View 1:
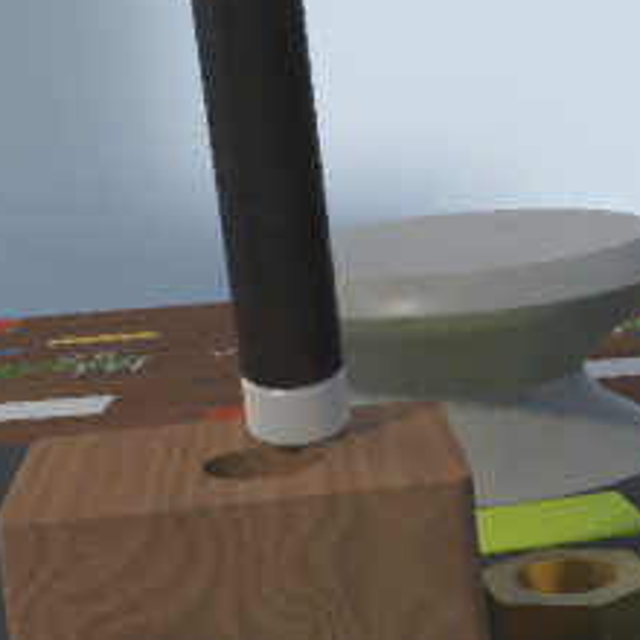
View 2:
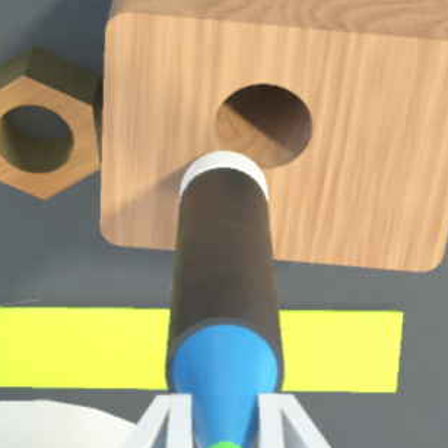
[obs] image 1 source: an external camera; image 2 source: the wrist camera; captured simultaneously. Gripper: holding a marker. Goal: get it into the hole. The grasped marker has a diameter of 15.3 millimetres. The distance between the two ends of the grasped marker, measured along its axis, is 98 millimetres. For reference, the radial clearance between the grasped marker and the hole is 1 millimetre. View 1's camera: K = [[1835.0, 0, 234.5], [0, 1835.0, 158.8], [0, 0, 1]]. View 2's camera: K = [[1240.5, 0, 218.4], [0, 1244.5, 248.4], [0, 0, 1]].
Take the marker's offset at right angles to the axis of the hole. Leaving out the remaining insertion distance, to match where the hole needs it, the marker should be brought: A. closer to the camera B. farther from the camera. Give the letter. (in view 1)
A
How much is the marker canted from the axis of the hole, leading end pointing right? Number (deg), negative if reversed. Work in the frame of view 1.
1
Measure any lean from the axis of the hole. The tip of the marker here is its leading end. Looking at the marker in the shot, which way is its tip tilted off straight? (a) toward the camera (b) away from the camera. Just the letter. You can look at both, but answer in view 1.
b
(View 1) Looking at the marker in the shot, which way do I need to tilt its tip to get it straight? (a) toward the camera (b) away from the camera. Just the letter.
a
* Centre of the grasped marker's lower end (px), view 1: (299, 423)
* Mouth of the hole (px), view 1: (262, 462)
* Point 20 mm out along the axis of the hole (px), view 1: (247, 323)
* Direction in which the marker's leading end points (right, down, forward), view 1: [0.12, 0.93, 0.35]
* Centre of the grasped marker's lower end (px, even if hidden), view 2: (223, 190)
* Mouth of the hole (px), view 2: (263, 127)
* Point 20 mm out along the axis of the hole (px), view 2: (261, 191)
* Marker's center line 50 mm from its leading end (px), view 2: (224, 305)
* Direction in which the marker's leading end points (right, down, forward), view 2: [0.00, -0.37, 0.93]
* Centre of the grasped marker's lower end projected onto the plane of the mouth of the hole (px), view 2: (223, 184)
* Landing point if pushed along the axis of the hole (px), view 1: (301, 436)
